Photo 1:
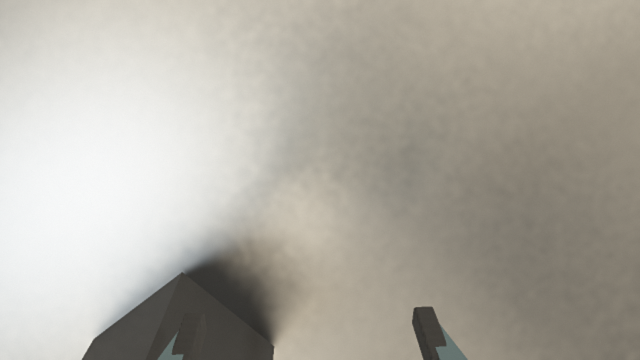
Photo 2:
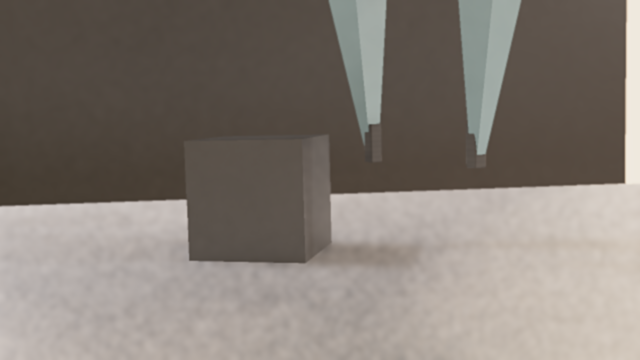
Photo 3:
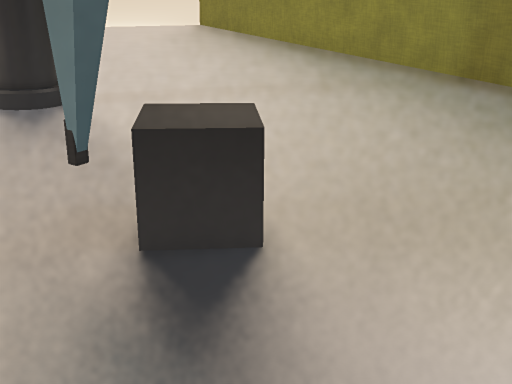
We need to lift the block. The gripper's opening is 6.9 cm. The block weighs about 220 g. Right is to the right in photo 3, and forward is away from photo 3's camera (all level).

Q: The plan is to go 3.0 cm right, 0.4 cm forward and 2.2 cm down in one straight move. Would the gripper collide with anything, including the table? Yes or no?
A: Yes
